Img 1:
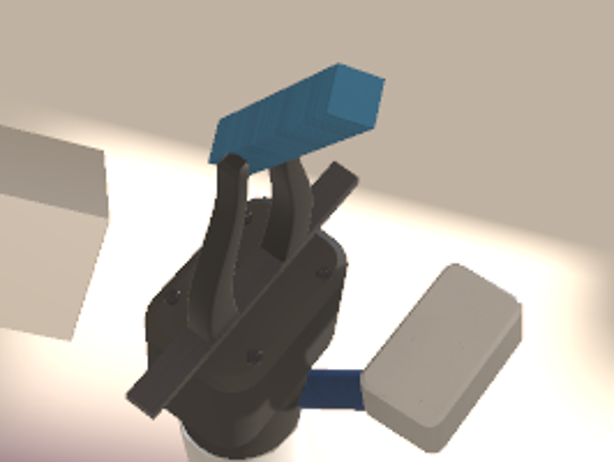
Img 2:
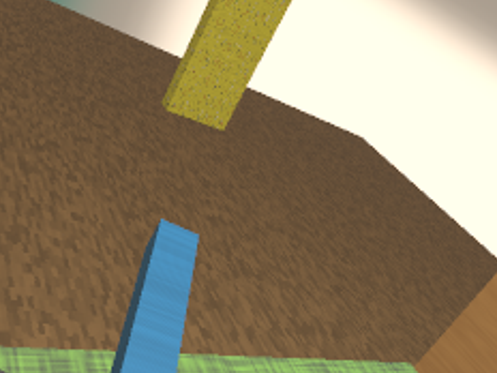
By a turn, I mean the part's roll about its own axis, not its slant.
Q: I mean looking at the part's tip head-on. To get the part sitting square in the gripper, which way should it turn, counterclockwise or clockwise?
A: clockwise
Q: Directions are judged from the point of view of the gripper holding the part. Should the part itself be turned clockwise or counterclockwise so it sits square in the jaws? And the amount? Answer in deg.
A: counterclockwise, 29 deg
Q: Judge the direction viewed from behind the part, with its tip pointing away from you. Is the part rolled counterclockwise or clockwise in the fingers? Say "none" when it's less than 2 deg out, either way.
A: clockwise
